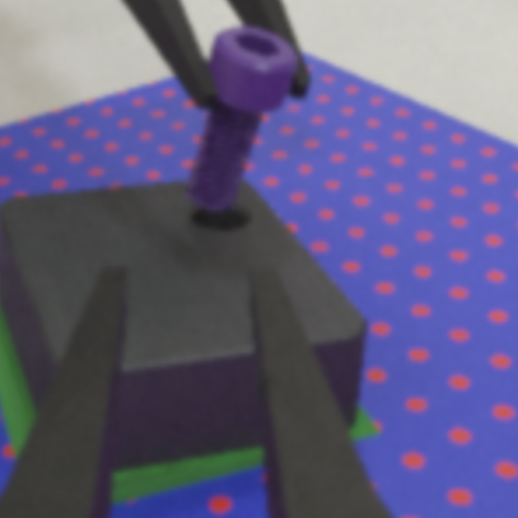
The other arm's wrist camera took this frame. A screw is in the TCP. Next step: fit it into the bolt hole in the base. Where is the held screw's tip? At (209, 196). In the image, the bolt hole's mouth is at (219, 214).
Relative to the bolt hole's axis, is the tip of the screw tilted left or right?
Left
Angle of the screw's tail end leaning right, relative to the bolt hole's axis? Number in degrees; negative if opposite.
+12
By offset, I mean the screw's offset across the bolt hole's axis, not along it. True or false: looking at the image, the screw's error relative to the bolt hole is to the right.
False
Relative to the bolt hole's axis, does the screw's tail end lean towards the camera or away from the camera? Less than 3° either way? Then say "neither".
Towards
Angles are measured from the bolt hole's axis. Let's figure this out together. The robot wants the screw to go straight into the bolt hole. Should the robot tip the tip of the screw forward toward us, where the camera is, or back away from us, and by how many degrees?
Forward toward us, 7 degrees.
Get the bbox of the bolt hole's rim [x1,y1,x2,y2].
[191, 202, 247, 228]
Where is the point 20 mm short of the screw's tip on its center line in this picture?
(237, 106)
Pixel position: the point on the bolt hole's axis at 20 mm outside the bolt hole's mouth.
(225, 117)
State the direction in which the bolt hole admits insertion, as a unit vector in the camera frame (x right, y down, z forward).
[-0.05, 0.94, 0.33]
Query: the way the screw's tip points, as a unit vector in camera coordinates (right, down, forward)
[-0.25, 0.87, 0.43]
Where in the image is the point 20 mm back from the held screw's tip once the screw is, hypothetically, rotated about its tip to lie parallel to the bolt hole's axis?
(215, 97)
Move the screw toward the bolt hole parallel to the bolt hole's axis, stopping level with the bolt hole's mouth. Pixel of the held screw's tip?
(208, 215)
